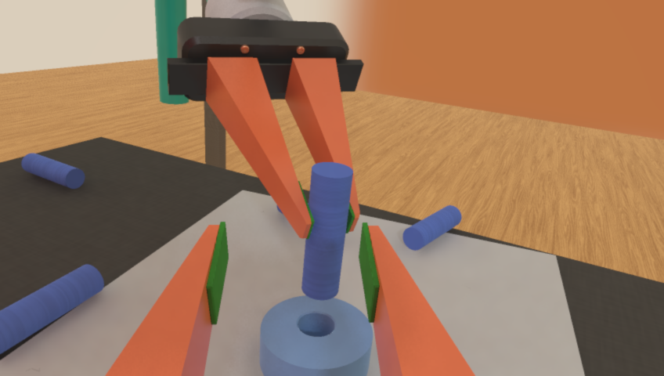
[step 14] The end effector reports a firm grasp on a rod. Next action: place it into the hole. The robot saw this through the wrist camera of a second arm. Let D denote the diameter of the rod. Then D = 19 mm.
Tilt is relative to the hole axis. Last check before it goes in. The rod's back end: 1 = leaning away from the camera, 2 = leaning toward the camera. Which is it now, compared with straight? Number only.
2
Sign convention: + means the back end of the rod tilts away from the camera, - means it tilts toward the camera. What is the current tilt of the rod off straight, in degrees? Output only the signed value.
-2.3
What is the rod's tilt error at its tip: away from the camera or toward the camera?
The tip is off by 2.3° away from the camera.
